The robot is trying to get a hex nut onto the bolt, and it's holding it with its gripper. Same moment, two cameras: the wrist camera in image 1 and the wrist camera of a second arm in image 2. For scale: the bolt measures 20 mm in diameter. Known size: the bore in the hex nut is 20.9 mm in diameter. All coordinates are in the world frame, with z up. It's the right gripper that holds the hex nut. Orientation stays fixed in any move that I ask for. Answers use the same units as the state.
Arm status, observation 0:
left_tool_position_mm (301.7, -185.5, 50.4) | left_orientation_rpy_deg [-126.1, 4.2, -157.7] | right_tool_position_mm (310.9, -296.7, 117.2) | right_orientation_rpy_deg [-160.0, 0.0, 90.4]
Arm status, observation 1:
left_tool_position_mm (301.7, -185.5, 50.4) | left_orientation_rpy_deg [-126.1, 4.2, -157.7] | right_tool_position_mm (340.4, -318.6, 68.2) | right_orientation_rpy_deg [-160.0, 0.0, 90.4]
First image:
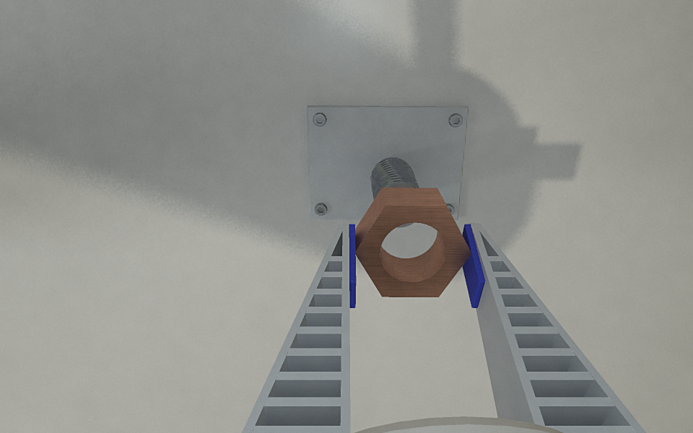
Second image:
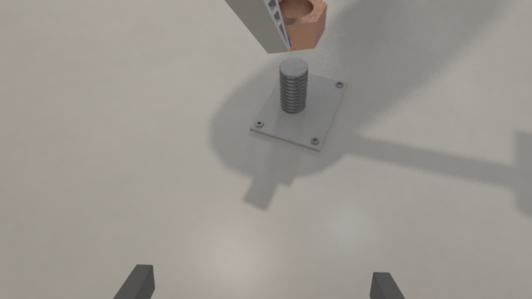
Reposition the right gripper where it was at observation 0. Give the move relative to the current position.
(-29.5, 21.9, 49.0)

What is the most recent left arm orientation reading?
[-126.1, 4.2, -157.7]

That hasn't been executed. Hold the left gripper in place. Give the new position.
(301.7, -185.5, 50.4)

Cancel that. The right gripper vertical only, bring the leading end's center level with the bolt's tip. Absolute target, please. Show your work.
Now at (340.4, -318.6, 68.2)
Move by (0.0, 0.0, -24.7)
x: 340.4 + 0.0 = 340.4
y: -318.6 + 0.0 = -318.6
z: 68.2 - 24.7 = 43.5
Final answer: (340.4, -318.6, 43.5)
